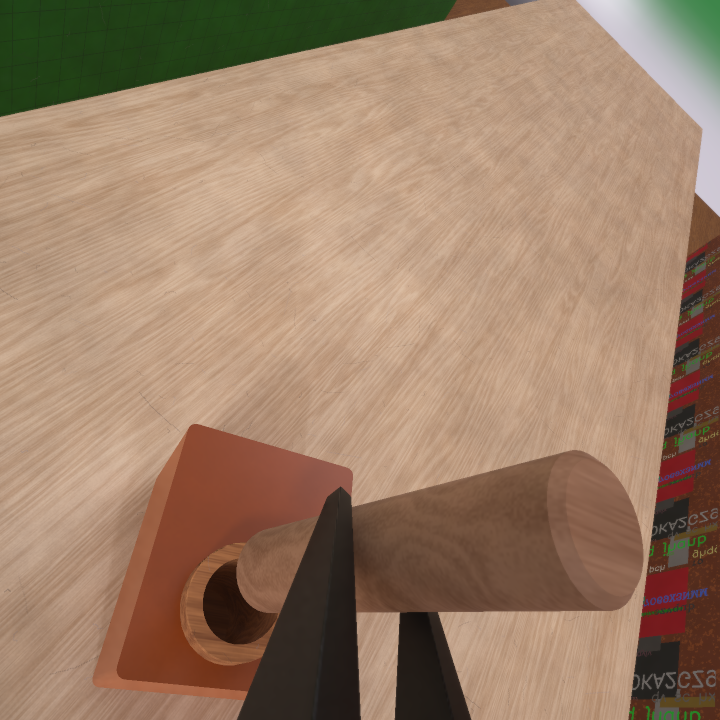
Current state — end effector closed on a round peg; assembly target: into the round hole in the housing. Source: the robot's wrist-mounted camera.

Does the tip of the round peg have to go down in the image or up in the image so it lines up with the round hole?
down
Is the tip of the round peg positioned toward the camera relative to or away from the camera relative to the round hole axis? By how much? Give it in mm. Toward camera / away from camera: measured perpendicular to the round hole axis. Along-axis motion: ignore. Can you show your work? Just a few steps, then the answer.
Tip at (270, 569), round hole at (243, 599)
Gap along the axis ≈ 8.1 mm
Pushed straight in, it lands at (262, 574)
Its miss has a component of 27.0 px away from the camera
Scale that way ≈ 3.01 px/mm
Offset = 27.0 / 3.01 = 9.0 mm
Answer: away, 9.0 mm
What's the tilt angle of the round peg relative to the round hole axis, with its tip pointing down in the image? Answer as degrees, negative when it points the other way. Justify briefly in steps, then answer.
Tip at (270, 569)
50 mm back along its center line: (359, 557)
If it were straight, that would be at (340, 531)
The difference has a component of 32.1 px down in the image
At about 4.0 px/mm, that's 32.1 / 4.0 = 8.0 mm
Its rear end leans asin(8.0 / 50) = 9° that way, so its tip points up in the image
Answer: -9
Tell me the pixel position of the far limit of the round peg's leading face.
(297, 555)
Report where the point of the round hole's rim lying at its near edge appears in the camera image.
(205, 619)
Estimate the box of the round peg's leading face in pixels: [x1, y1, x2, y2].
[240, 535, 299, 606]
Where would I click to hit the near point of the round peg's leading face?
(241, 584)
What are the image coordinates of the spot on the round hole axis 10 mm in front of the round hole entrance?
(253, 594)
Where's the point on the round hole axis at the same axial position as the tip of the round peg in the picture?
(251, 595)
